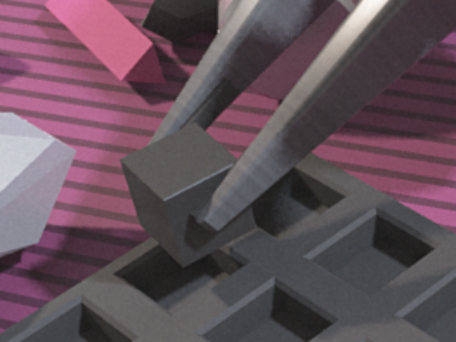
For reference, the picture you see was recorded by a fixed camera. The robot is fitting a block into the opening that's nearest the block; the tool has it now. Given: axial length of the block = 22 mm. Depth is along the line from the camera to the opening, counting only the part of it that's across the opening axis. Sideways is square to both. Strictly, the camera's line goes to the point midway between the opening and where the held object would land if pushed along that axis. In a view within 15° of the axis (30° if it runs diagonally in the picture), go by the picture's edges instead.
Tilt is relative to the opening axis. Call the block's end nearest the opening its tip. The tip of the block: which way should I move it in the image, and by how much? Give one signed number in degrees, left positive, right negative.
-2°
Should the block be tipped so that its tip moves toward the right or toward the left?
Its tip should move toward the right.
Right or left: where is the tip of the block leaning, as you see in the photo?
left
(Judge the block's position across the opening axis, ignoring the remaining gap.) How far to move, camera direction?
1.6 mm toward the camera.
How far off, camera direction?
1.6 mm too far from the camera.
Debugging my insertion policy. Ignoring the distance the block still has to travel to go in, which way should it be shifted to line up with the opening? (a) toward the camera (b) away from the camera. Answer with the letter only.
a
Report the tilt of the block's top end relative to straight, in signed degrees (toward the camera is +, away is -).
+3°
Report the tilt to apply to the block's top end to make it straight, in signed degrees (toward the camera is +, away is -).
-3°
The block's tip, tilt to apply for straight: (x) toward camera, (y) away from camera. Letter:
x
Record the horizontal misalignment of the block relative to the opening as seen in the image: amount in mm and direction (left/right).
7.0 mm right
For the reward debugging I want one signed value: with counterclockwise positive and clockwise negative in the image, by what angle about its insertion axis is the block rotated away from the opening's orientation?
-6°
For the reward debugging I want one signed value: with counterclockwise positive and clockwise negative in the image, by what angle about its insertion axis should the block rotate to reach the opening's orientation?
6°
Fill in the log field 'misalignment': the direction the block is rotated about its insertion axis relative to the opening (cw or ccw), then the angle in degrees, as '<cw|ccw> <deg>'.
cw 6
